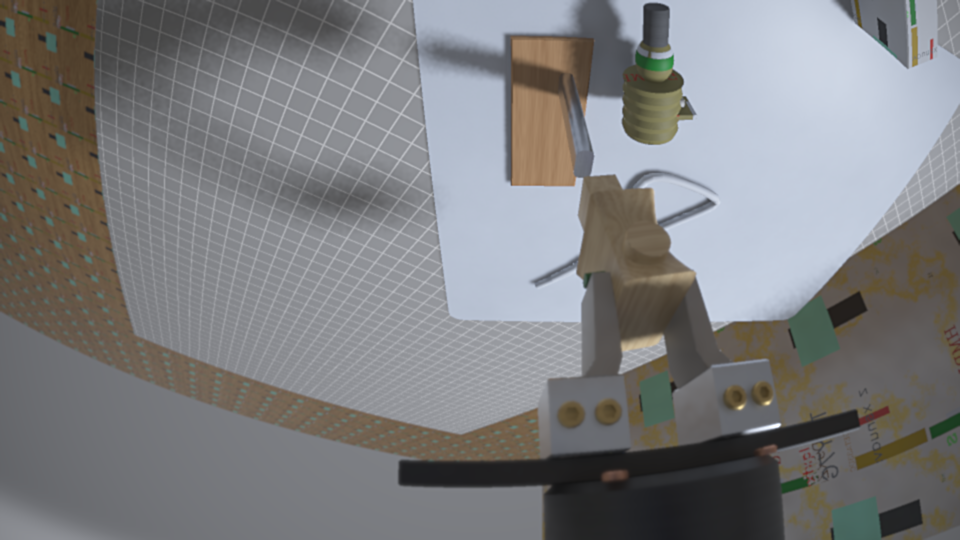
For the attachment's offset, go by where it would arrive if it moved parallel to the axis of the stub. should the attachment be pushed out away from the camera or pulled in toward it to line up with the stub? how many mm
pushed out away from the camera, 7.6 mm

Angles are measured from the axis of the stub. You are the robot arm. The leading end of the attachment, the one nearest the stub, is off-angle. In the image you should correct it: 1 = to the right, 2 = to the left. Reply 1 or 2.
1

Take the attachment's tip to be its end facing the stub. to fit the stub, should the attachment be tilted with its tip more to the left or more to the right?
right

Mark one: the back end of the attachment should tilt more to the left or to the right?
left

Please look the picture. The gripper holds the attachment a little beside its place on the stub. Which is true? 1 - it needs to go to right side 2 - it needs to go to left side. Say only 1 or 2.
2
